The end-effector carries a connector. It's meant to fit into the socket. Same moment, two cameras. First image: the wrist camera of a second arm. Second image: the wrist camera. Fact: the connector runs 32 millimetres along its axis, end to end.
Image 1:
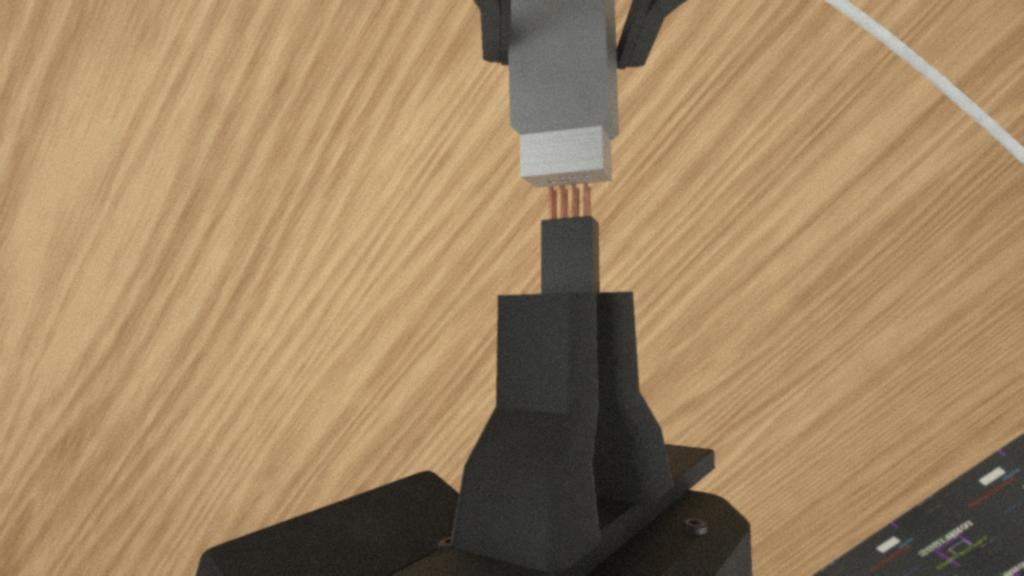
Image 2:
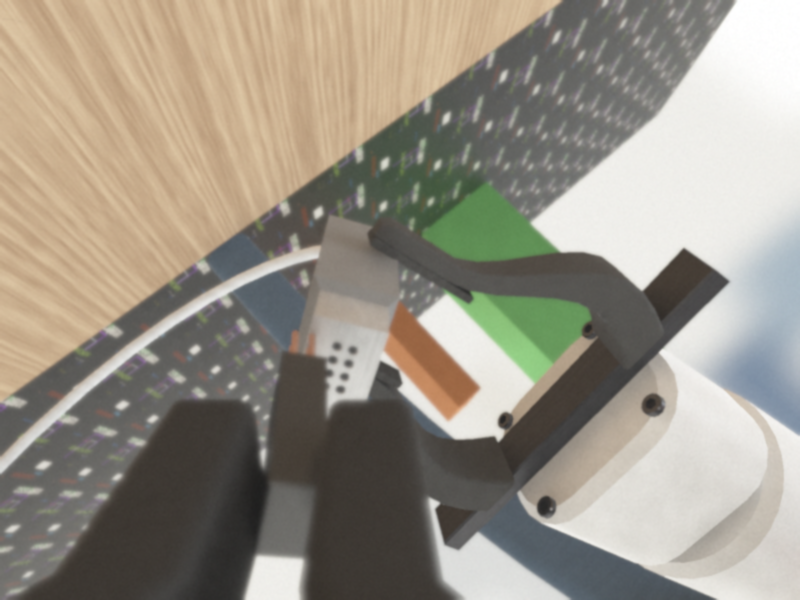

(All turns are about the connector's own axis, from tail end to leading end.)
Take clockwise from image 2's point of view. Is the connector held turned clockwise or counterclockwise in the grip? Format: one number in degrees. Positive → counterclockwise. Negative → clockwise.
-15
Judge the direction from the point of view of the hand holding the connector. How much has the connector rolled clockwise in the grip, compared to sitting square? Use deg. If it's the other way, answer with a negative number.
15
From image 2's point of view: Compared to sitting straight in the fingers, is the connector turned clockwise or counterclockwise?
Clockwise
